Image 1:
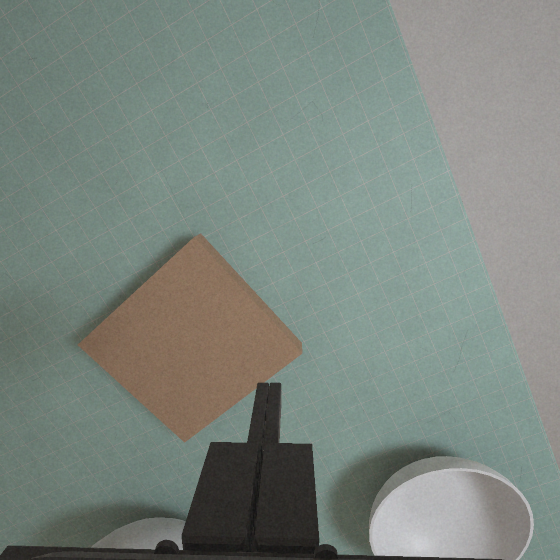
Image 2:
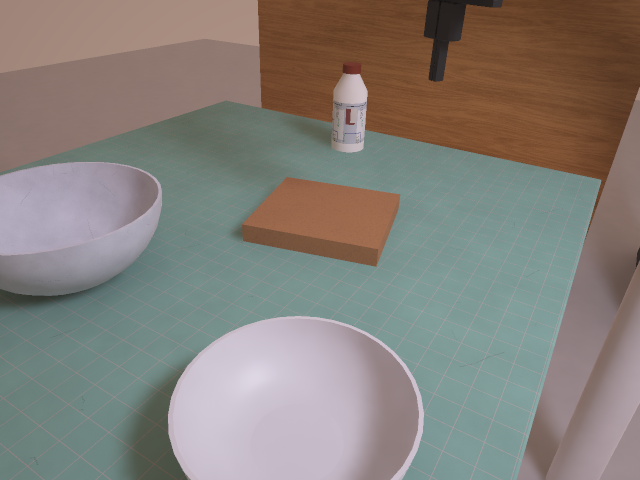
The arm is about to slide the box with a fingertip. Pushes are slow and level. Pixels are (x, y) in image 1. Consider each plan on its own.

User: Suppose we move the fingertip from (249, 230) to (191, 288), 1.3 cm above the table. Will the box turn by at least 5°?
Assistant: Yes.

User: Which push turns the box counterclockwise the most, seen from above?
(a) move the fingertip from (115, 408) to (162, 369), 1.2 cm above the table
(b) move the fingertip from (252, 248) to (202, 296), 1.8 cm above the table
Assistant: (b)

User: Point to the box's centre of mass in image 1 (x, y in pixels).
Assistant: (192, 343)

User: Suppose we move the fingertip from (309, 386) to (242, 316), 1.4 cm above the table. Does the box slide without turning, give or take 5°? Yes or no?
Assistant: No

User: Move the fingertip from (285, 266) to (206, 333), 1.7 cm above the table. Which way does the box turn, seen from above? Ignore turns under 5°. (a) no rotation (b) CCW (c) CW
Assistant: a

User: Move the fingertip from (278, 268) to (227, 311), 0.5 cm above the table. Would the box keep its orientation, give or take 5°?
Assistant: Yes.

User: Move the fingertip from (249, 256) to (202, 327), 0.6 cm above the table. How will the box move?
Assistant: It slides along with almost no turn.

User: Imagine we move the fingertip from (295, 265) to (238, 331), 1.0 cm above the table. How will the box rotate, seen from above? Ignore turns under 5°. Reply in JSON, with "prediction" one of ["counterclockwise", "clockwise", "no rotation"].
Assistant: {"prediction": "clockwise"}

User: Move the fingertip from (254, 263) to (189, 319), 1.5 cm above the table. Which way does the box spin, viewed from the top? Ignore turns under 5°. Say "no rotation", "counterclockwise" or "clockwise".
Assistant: counterclockwise

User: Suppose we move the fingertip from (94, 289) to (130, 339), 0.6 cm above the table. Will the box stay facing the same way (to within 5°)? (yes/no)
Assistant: no
